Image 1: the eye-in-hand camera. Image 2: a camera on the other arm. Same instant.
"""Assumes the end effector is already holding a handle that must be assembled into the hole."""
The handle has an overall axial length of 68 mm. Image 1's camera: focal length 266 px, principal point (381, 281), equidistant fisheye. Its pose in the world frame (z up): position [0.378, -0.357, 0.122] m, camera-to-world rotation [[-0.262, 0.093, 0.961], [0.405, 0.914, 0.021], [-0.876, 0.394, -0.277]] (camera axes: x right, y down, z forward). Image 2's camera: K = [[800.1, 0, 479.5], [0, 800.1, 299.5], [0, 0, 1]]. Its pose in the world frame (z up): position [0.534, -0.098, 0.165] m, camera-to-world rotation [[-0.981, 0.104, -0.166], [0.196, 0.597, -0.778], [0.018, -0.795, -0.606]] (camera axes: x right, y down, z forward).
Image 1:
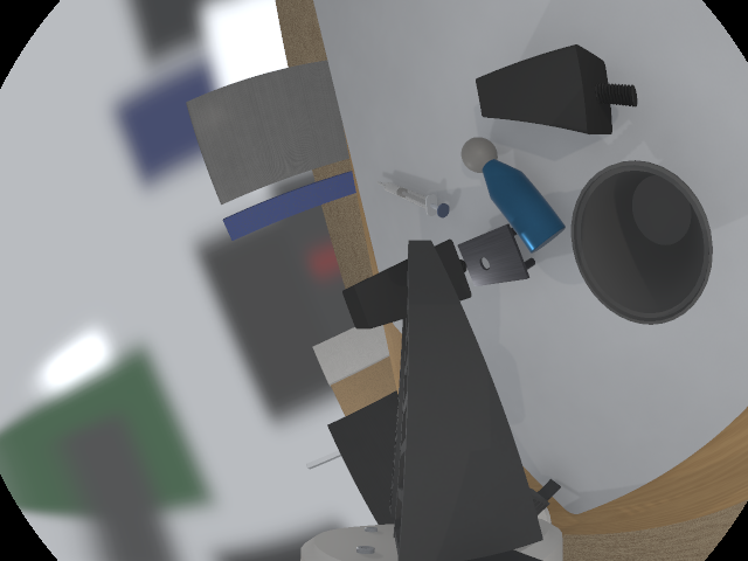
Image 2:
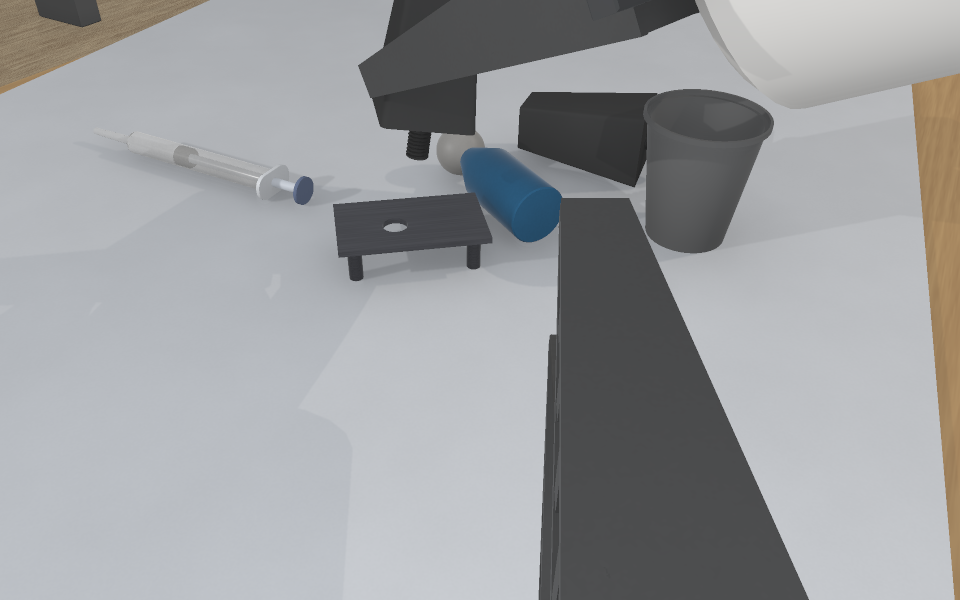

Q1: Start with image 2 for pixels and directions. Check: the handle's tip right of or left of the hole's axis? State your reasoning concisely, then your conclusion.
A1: Tip at (416, 156), hole at (395, 225)
Gap along the axis ≈ 22.8 mm
Pushed straight in, it lands at (418, 213)
Its miss has a component of 24.1 px right
Scale that way ≈ 2.82 px/mm
Offset = 24.1 / 2.82 = 8.5 mm
=> Right
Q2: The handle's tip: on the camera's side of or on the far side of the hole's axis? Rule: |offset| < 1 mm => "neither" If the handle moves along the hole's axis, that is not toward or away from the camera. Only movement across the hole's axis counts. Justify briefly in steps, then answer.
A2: Image 2: tip at (416, 156), hole at (395, 225)
Image 1: tip at (462, 265), hole at (484, 263)
Let g be the gap along the axis, d the offset away from image 2's camera, and s the offset to the right in image 2
s ≈ 8.5 mm
In image 2 it looks 23.1 mm out along the axis: 0.85 g + 0.53 d - 0.01 s = 23.1
In image 1 it looks -4.9 mm across the axis (down is positive): -0.97 d + 0.24 s = -4.9
Solving: g = 22.8 mm, d = 7.2 mm
=> Far side
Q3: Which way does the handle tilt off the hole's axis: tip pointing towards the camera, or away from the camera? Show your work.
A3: If it were straight, the handle would be seen about 63° from end-on
It's seen about 68° from end-on
Its back end leans 68 - 63 = 5° away from the camera, so its tip points towards the camera
=> Towards
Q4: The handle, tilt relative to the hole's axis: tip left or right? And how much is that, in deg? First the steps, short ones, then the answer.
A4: Tip at (416, 156)
50 mm back along its center line: (436, 5)
If it were straight, that would be at (412, 7)
The difference has a component of 24.5 px right
At about 3.26 px/mm, that's 24.5 / 3.26 = 7.5 mm
Its back end leans asin(7.5 / 50) = 9° that way, so its tip points left
=> Left, 9°
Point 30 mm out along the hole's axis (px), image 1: (449, 282)
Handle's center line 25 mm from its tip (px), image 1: (429, 279)
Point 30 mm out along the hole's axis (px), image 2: (391, 147)
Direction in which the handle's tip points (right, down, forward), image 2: [-0.16, 0.84, 0.52]
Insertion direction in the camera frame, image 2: [-0.02, 0.80, 0.61]
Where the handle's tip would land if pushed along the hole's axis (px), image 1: (489, 252)
